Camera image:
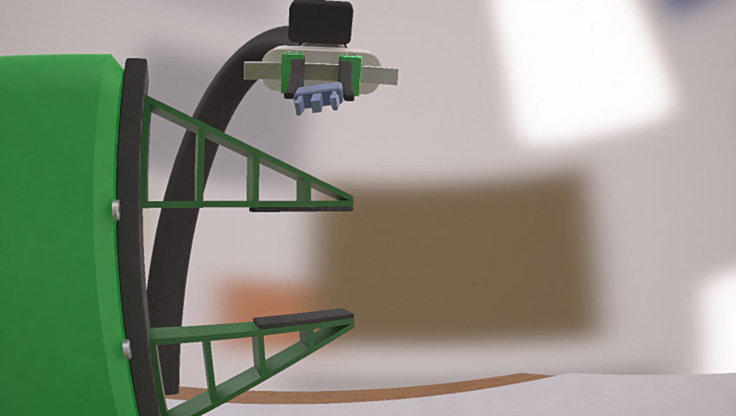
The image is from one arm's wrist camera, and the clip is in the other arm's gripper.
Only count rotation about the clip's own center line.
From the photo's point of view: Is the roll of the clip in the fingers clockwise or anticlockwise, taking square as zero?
anticlockwise

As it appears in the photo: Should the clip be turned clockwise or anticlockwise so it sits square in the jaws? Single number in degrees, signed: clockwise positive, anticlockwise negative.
10.8

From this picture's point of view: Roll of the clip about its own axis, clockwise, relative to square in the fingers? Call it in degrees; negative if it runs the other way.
-10.8

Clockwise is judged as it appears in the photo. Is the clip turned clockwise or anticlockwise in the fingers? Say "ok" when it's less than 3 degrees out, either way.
anticlockwise
